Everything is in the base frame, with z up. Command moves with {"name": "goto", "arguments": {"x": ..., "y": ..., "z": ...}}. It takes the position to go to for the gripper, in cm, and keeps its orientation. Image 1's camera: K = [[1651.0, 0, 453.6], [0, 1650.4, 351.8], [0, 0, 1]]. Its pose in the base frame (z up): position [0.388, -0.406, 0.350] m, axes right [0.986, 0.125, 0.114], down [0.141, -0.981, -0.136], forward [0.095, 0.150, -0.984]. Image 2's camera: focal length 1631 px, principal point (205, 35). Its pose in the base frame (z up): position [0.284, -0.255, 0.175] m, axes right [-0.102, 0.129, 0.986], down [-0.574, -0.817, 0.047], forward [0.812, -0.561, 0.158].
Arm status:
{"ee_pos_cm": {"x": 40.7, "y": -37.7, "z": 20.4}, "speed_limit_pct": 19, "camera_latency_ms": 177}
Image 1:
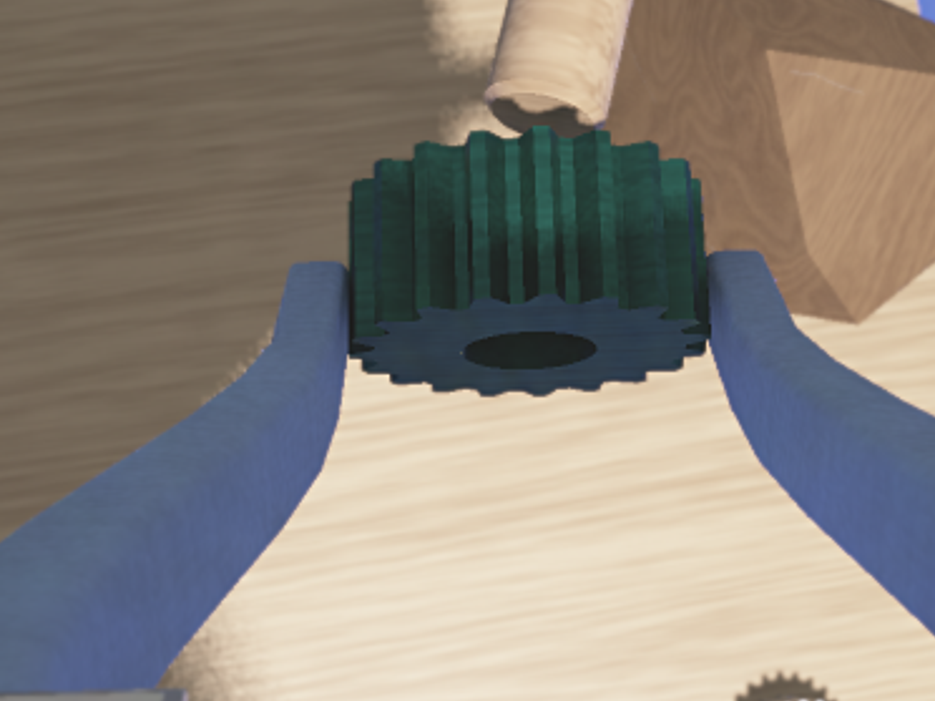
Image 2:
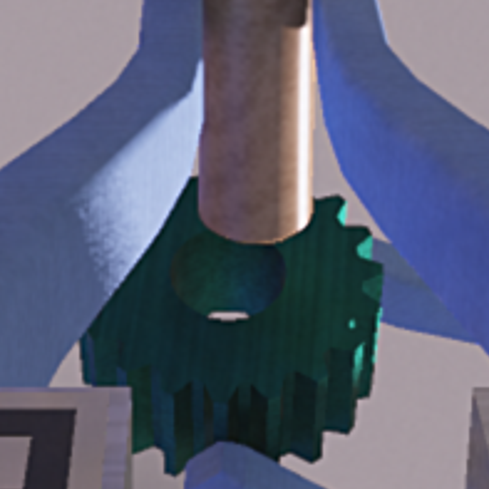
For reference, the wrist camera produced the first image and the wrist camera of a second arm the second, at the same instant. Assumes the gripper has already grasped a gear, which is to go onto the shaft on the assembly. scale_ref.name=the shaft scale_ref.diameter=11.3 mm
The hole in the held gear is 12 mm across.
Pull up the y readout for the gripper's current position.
-37.7
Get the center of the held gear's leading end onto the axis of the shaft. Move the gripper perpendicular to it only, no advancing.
{"name": "goto", "arguments": {"x": 40.7, "y": -37.7, "z": 20.7}}
